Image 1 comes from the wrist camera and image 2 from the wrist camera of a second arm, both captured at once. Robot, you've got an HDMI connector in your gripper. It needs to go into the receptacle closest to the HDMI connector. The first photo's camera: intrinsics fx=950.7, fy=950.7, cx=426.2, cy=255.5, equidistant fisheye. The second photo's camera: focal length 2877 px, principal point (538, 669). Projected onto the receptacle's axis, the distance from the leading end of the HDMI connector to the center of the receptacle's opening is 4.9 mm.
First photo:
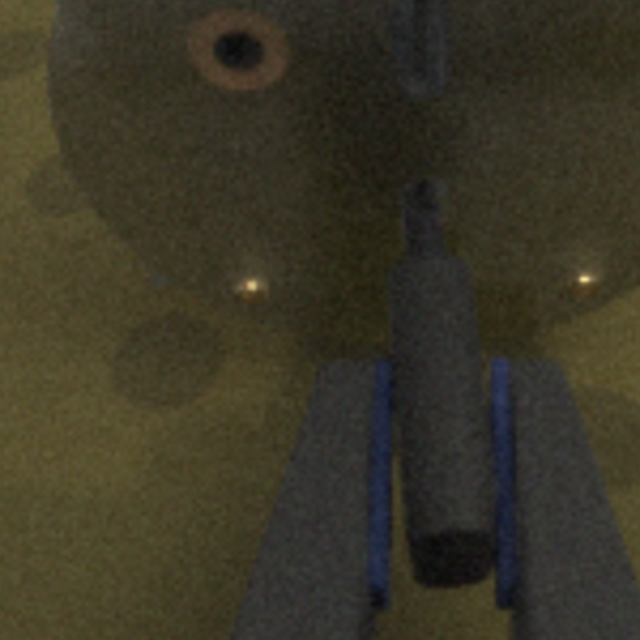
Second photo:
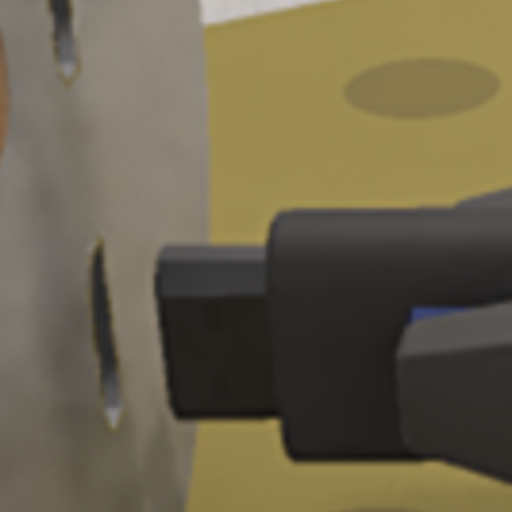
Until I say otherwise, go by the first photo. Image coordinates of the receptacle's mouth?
(422, 219)
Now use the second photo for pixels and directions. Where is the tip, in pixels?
(165, 339)
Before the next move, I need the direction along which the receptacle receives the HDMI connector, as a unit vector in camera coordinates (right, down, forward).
[-0.99, -0.03, 0.10]
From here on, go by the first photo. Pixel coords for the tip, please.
(423, 247)
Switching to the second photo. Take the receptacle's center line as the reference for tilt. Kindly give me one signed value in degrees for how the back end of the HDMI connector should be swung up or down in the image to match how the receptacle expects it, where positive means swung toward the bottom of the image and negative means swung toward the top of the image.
+1.6°
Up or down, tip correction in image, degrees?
Up 1.6°
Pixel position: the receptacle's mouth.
(104, 341)
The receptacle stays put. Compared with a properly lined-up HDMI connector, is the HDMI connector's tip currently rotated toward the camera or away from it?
The tip is rotated 2.7° toward the camera.
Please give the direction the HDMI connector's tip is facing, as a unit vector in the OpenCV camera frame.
[-1.00, 0.01, 0.06]
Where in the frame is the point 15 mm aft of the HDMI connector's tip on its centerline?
(357, 337)
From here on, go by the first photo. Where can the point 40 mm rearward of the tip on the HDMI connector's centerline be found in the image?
(451, 539)
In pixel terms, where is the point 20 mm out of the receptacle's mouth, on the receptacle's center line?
(426, 345)
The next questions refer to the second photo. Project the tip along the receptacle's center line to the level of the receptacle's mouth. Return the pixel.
(103, 338)
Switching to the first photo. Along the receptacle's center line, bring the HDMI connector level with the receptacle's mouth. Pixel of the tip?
(422, 218)
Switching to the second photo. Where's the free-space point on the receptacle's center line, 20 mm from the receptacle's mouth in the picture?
(357, 345)
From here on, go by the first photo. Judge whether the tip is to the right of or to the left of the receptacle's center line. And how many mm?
0 mm
